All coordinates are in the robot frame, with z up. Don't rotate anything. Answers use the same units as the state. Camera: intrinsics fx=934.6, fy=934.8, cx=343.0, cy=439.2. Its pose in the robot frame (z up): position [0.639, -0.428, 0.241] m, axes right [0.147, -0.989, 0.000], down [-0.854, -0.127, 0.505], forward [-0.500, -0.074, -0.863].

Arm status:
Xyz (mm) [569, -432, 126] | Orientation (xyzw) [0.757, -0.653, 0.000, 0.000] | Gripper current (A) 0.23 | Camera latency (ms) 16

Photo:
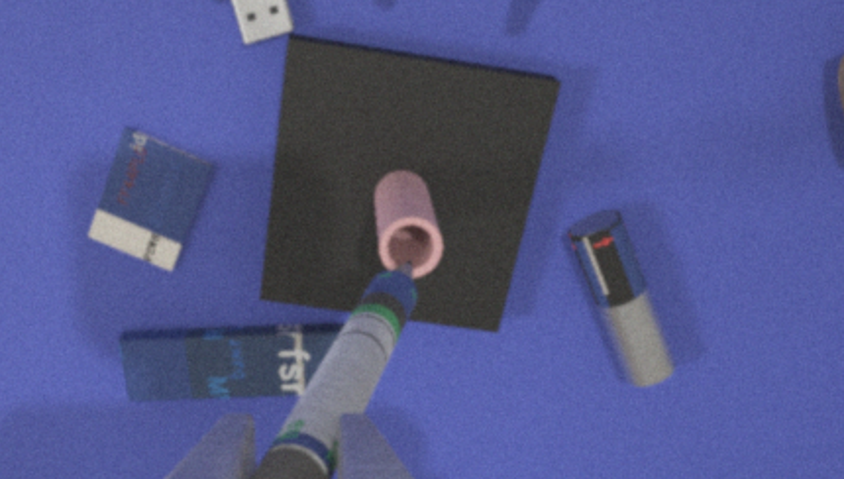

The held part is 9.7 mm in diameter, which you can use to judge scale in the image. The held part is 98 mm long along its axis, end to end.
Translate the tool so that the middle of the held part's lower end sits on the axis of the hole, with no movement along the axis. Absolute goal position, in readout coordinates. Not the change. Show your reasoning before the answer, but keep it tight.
Now at [569, -432, 126]
Move by [0, -1, 0]
x: 569 + 0 = 569
y: -432 - 1 = -433
z: 126 + 0 = 126
Final answer: [569, -433, 126]
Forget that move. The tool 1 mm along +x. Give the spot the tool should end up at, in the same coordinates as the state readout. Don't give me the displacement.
[570, -432, 126]
